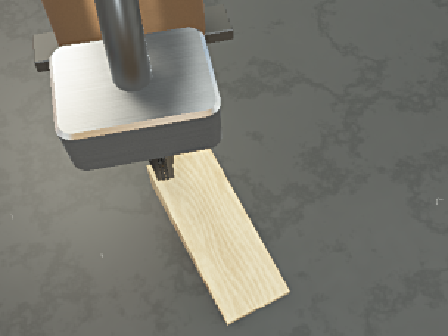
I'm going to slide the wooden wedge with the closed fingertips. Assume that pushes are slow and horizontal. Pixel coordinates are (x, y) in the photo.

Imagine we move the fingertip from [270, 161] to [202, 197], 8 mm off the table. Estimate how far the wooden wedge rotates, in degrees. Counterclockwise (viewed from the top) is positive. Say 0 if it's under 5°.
15
